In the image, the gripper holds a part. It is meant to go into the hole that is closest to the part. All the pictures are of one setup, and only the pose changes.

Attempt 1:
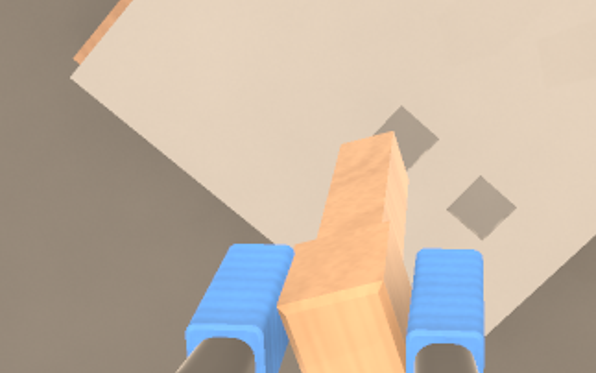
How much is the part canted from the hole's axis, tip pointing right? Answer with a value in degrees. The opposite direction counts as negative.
-2

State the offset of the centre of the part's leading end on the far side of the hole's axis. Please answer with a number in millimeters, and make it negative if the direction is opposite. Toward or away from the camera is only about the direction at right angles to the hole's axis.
-2

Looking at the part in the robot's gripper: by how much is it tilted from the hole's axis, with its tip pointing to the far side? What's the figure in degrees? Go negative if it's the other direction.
-1

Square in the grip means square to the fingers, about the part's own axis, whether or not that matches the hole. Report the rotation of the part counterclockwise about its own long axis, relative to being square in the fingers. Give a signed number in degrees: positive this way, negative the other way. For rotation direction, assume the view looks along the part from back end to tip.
16

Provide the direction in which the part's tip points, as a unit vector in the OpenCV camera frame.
[0.00, -0.38, 0.93]

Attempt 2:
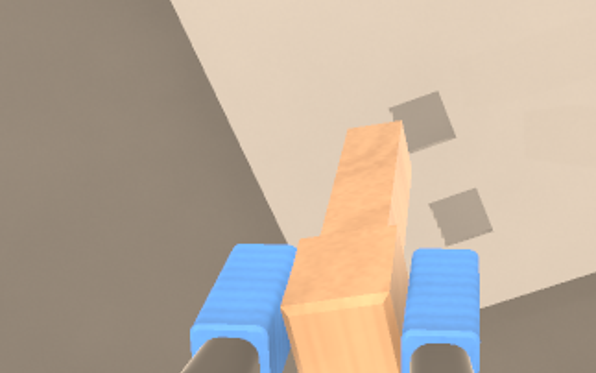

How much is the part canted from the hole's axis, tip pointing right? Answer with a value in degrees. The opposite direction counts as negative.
-1

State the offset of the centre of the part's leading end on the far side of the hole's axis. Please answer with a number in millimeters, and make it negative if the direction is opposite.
0

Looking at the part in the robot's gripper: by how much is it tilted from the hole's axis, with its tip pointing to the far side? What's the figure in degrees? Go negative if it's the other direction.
-3

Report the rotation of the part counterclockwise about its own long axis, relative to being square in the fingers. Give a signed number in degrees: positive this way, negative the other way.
10

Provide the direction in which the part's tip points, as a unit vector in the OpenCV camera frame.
[0.01, -0.43, 0.90]

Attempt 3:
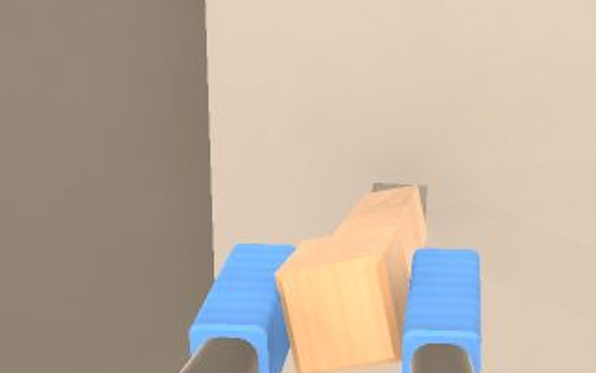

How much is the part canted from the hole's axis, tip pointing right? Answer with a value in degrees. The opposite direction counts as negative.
4

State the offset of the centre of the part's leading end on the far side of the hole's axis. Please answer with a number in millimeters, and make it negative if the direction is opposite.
-2

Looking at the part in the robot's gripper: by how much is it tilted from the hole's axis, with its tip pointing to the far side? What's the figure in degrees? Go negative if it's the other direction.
11

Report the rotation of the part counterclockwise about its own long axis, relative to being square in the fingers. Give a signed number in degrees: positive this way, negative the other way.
12

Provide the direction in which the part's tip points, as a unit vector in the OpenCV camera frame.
[0.07, -0.17, 0.98]

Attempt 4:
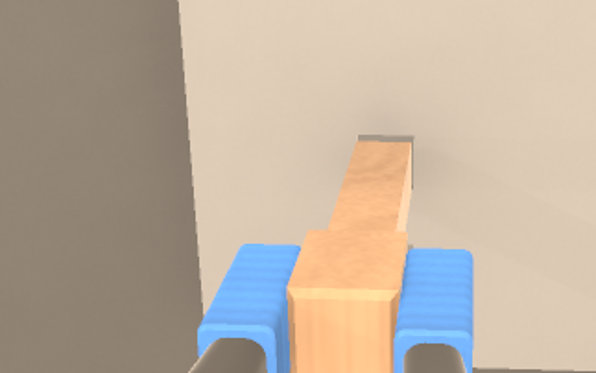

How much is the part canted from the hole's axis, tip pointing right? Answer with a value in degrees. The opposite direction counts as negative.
0

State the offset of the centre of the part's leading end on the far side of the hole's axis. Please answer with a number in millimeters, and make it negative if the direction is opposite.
0

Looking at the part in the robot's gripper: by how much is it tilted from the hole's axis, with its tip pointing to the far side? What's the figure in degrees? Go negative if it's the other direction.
0

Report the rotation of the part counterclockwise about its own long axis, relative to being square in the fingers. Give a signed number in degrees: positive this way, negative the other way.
0

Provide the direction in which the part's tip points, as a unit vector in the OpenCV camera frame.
[0.03, -0.36, 0.93]
